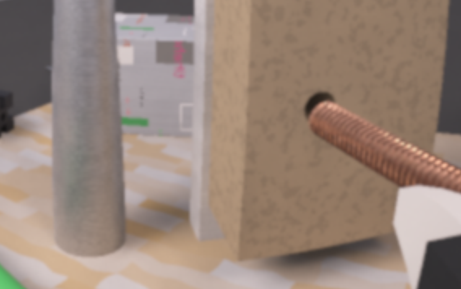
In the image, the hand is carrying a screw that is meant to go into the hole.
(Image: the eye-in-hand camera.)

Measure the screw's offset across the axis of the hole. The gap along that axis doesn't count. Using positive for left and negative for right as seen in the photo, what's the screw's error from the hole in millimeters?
+12.9 mm

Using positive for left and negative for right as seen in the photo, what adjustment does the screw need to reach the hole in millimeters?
-12.9 mm

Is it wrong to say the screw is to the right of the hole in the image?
Yes

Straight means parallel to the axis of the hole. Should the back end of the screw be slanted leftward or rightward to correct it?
It should be slanted leftward.

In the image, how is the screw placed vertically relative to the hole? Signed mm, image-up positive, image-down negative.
+9.4 mm

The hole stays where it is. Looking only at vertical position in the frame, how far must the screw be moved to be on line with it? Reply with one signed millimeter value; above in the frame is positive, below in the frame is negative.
-9.4 mm

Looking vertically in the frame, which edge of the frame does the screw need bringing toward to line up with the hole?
The bottom edge
